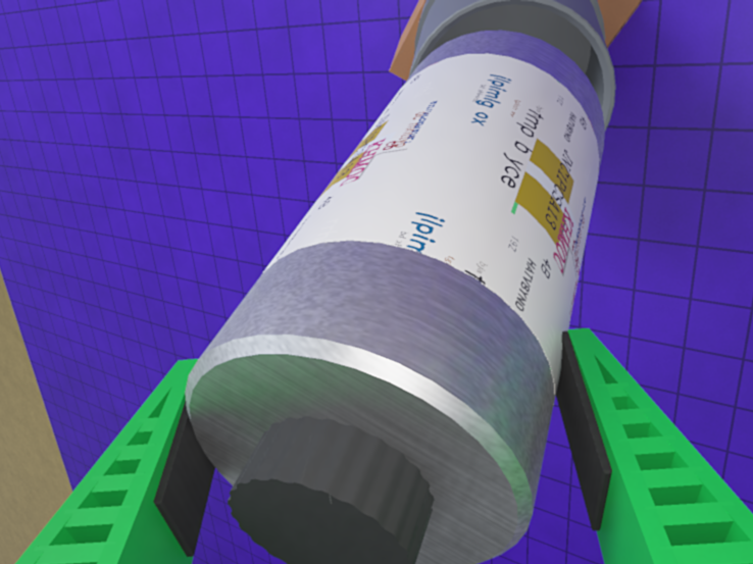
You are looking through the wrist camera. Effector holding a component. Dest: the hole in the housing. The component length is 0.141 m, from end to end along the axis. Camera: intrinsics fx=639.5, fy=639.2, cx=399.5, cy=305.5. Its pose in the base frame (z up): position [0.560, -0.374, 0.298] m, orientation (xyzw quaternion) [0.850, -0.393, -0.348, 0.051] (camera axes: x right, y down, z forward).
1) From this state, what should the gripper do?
Tilt the component's tail end 11.4° right, pivoting on its leading end. Move the component 3.2 mm right and 4.4 mm to the far side. Then push it straight in.
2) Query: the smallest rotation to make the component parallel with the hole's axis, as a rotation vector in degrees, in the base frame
[9, 6, 3]
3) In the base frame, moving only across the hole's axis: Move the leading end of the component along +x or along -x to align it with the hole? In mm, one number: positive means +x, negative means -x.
-2.0
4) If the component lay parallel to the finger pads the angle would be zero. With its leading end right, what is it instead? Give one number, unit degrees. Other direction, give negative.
19.4
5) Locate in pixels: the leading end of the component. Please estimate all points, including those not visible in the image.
(498, 133)
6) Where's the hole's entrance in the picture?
(507, 104)
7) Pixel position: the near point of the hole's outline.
(508, 7)
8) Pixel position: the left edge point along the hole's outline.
(416, 109)
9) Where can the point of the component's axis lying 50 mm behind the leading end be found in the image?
(458, 223)
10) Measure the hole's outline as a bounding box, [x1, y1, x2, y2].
[416, 7, 604, 185]
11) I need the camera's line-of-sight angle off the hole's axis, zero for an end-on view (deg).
23.9°
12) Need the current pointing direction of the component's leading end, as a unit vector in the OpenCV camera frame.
[0.31, -0.65, 0.69]
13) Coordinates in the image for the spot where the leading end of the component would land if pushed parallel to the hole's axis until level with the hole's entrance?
(498, 93)
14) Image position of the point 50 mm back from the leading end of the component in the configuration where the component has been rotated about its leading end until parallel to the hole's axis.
(496, 222)
